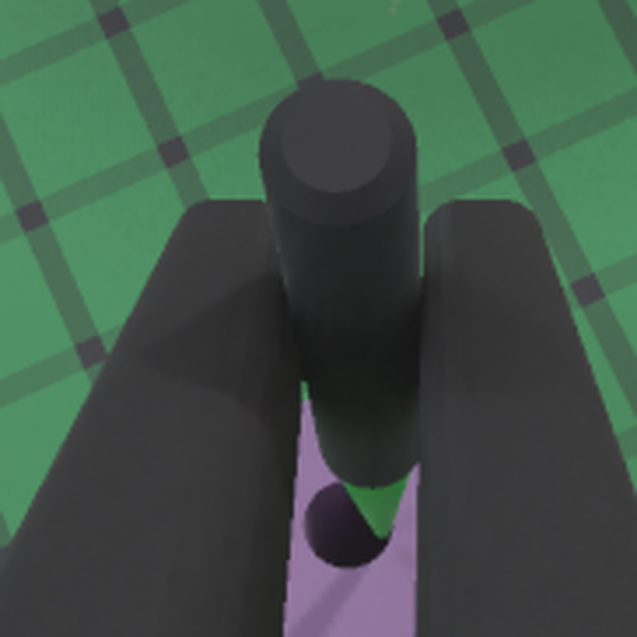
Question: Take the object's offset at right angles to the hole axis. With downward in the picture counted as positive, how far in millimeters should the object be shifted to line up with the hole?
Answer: -0.7 mm

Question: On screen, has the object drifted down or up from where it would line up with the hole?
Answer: Down

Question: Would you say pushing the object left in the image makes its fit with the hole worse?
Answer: No

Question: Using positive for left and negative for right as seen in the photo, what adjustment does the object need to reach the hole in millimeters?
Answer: +2.5 mm

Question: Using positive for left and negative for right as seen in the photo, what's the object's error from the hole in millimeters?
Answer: -2.5 mm

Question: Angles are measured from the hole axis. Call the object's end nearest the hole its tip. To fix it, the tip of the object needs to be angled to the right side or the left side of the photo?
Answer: It needs to be angled to the right side.

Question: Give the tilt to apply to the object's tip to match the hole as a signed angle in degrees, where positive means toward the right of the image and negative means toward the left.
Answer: +3°

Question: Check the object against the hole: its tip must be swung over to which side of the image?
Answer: Right

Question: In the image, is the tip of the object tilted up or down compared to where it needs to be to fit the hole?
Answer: down
